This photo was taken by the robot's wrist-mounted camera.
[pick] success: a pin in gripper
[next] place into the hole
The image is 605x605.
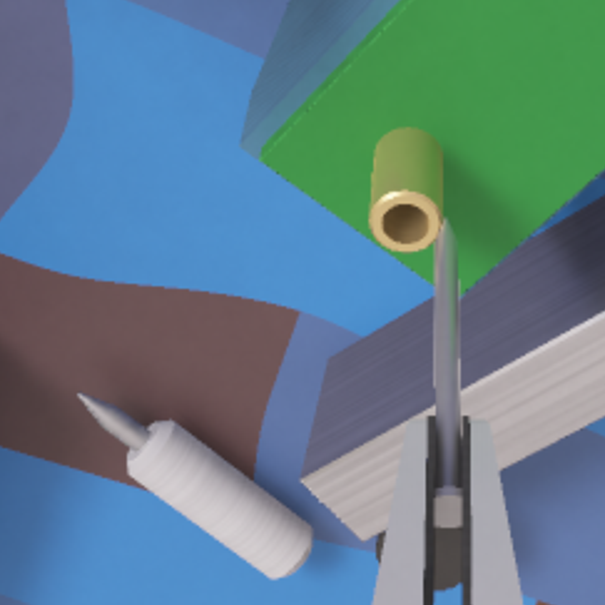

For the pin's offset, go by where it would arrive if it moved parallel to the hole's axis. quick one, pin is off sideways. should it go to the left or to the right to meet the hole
to the left
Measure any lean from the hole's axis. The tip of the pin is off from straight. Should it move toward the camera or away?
away
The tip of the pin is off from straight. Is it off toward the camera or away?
toward
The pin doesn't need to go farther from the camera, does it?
Yes, it does.
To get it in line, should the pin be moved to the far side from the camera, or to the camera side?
To the far side from the camera, 1 mm.
